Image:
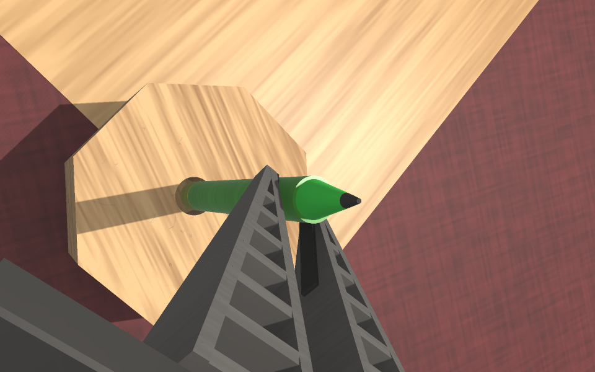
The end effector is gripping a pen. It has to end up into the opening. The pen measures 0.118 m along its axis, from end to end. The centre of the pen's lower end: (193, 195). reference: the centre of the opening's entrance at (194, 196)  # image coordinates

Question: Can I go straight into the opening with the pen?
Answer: Yes. It's lined up and straight, so slide it straight in.

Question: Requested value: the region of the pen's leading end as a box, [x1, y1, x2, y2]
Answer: [182, 184, 204, 207]

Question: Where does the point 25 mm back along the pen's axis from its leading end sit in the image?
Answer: (213, 196)

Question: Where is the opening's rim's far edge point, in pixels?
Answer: (212, 196)

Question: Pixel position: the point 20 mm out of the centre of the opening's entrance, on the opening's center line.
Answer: (209, 196)

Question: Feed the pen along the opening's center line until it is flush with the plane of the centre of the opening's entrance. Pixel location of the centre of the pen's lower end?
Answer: (191, 195)
